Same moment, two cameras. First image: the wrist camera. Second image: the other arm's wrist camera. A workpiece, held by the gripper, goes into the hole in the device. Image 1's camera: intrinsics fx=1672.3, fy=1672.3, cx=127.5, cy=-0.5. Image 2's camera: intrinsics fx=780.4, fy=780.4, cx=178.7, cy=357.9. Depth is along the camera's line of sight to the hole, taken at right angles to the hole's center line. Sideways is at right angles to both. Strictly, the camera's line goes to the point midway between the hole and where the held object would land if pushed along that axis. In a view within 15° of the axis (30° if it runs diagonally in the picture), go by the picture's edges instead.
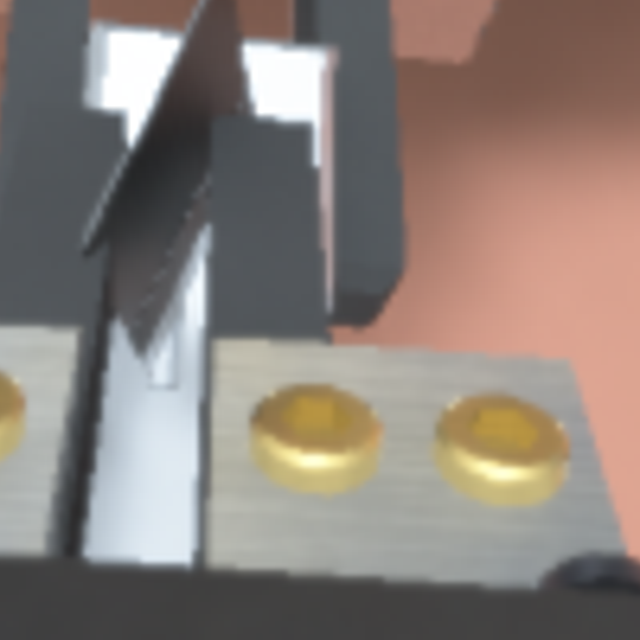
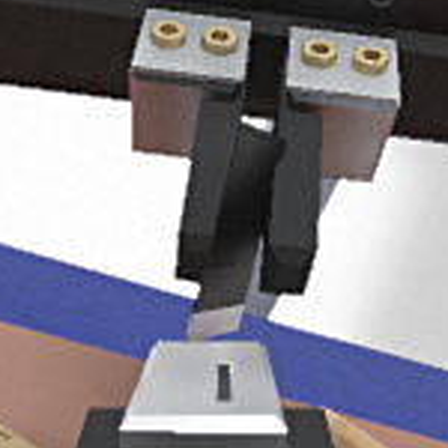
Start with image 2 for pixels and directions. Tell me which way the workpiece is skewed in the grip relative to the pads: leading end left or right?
left

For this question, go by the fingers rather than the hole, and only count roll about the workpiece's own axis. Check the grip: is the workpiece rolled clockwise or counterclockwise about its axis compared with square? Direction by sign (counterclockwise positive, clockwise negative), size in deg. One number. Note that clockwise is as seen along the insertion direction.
-21

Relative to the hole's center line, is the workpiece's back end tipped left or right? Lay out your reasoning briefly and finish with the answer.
Leading end at [213, 335]
20 mm back along its center line: [249, 195]
If it were straight, that would be at [212, 191]
The difference has a component of 37.3 px right
At about 7.39 px/mm, that's 37.3 / 7.39 = 5.0 mm
Its back end leans asin(5.0 / 20) = 14° that way, so its leading end points left
Answer: right

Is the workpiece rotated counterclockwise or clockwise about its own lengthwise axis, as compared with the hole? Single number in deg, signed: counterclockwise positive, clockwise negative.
-21

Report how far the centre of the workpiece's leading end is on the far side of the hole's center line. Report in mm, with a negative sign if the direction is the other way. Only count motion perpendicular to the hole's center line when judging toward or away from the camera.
+1.8

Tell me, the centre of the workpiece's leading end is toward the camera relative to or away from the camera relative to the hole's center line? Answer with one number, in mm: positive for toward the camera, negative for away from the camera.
-1.8

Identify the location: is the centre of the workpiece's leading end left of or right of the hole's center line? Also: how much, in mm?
1.6 mm left

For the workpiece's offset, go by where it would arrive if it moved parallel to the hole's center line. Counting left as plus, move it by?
-1.6 mm
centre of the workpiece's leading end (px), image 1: [204, 249]
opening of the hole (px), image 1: [172, 248]
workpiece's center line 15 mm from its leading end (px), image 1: [182, 177]
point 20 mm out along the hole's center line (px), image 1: [215, 158]
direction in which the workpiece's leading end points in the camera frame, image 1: [0.14, 0.44, 0.89]
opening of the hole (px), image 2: [224, 379]
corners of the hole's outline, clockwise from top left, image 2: [218, 362], [230, 362], [231, 400], [217, 400]
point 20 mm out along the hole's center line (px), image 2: [224, 236]
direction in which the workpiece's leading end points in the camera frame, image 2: [-0.24, 0.94, 0.24]
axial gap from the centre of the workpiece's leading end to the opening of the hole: 6.0 mm
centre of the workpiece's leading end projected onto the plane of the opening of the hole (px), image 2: [213, 376]
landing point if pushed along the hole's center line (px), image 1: [192, 272]

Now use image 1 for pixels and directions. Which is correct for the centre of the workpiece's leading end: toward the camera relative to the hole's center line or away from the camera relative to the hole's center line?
toward

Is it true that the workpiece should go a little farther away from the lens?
Yes
